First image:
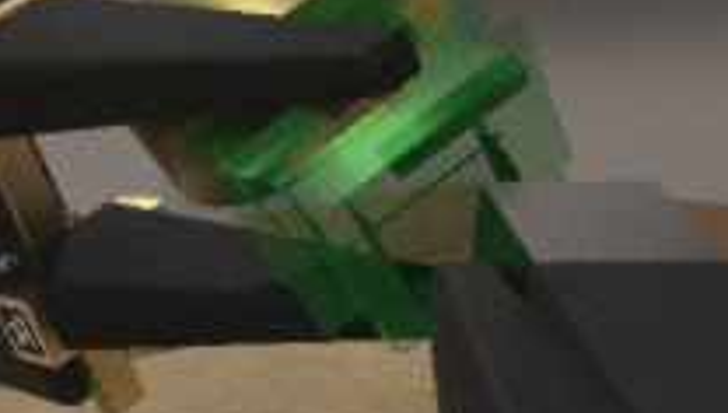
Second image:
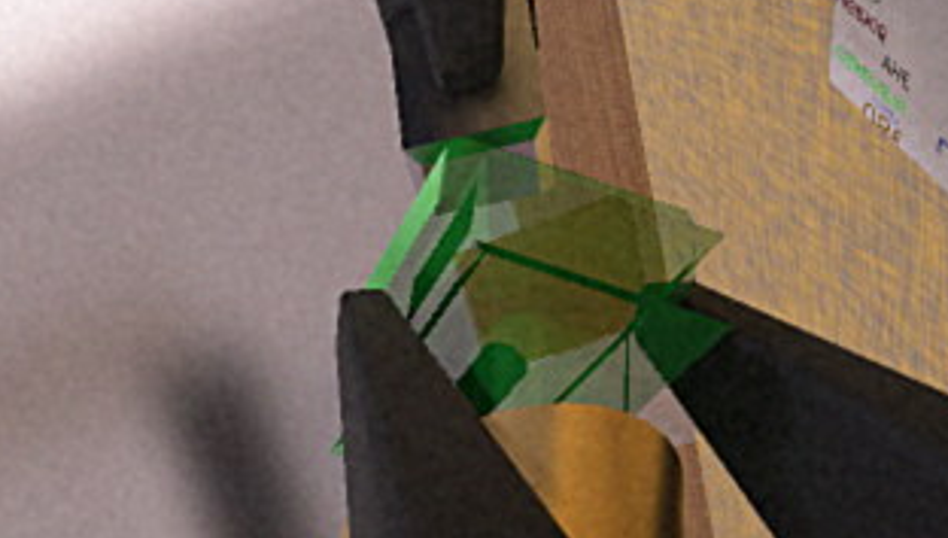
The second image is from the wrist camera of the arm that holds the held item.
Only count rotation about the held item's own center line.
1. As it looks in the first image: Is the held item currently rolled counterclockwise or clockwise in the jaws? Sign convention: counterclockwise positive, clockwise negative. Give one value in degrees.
13
